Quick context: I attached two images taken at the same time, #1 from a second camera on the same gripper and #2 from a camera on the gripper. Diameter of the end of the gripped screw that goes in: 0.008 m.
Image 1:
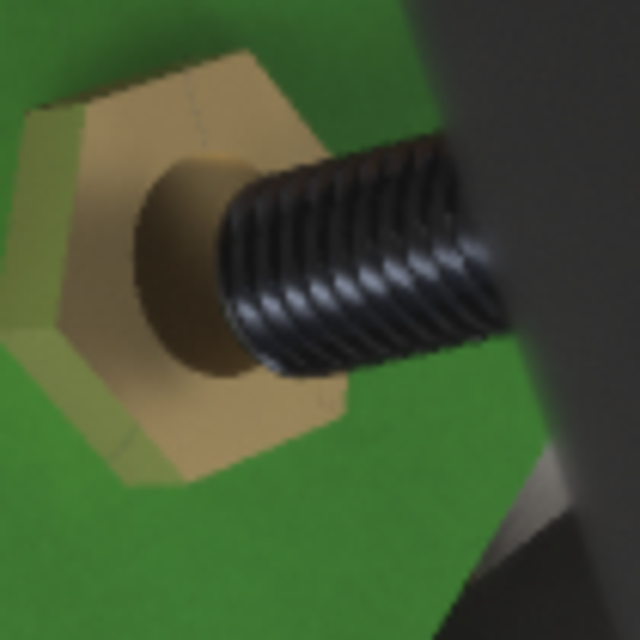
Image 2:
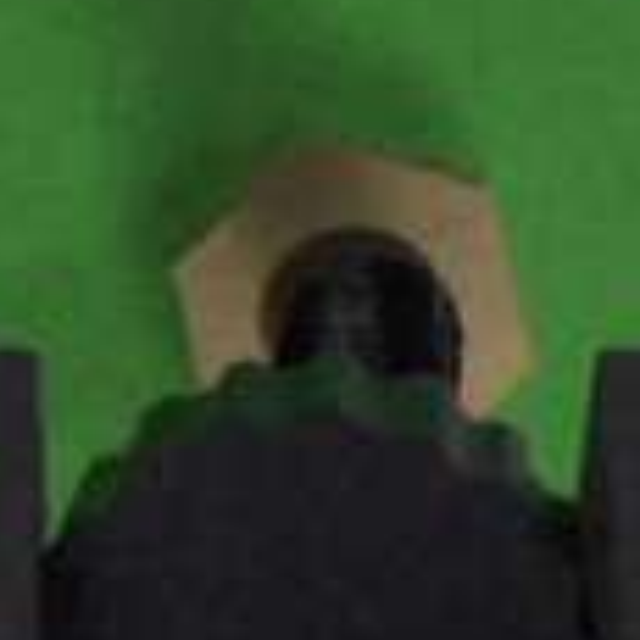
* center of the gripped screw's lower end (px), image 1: [286, 278]
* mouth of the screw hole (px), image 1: [218, 264]
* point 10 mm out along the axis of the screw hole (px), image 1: [408, 246]
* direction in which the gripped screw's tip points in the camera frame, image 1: [-0.78, 0.14, 0.61]
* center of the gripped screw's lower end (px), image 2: [374, 332]
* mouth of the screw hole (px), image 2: [353, 318]
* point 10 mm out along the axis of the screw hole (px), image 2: [365, 380]
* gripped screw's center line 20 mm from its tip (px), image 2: [349, 464]
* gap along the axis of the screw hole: 3.3 mm
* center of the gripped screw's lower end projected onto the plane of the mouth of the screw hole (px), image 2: [370, 313]
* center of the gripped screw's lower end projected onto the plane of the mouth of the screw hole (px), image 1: [225, 284]
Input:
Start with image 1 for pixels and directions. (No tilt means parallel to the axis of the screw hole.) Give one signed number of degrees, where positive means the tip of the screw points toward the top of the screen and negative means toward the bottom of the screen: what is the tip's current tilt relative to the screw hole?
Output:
-6
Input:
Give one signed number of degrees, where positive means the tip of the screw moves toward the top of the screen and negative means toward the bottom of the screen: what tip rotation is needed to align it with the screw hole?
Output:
6
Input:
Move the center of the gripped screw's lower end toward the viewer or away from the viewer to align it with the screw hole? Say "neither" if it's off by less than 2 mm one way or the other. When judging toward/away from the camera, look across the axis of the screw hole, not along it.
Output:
neither
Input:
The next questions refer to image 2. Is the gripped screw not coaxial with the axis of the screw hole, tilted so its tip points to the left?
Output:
no
